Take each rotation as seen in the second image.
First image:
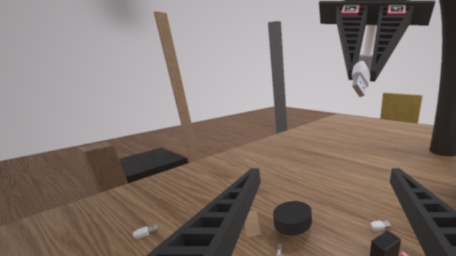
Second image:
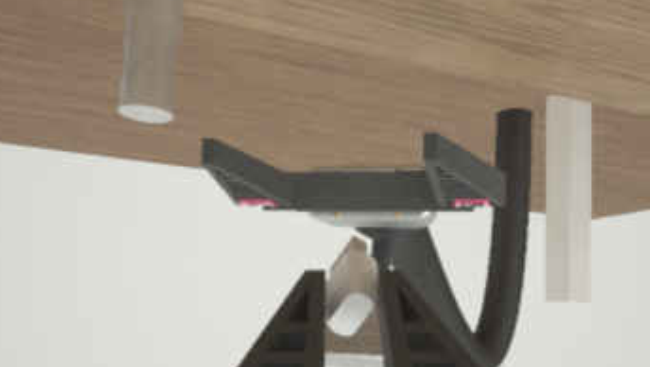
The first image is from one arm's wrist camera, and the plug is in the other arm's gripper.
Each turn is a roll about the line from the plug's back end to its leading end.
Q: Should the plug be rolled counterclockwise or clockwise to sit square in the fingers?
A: counterclockwise
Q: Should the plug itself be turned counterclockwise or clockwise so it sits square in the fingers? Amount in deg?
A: counterclockwise, 32 degrees
